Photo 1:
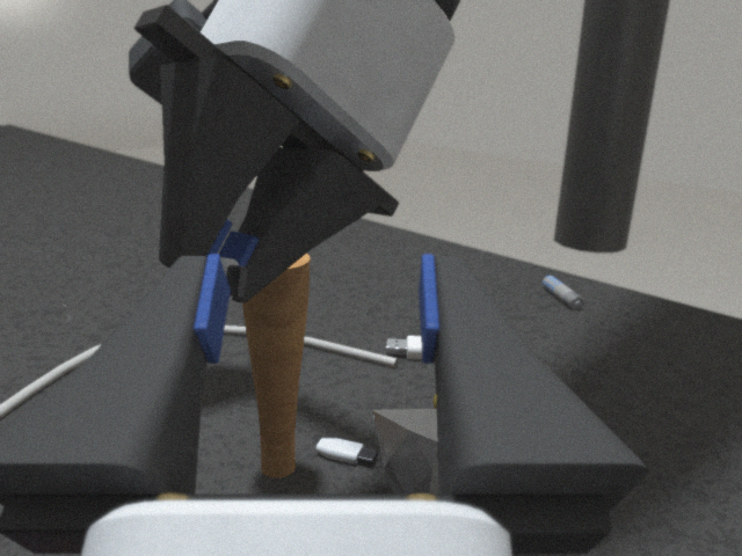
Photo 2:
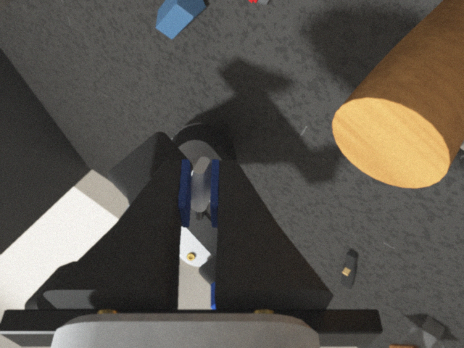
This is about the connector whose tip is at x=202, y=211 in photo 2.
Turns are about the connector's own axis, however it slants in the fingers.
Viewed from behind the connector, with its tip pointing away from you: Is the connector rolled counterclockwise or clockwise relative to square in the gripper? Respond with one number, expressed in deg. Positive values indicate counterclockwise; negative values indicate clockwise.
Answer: -19.0
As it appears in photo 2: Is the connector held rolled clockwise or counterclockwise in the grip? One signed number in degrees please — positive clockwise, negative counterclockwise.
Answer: 19.0
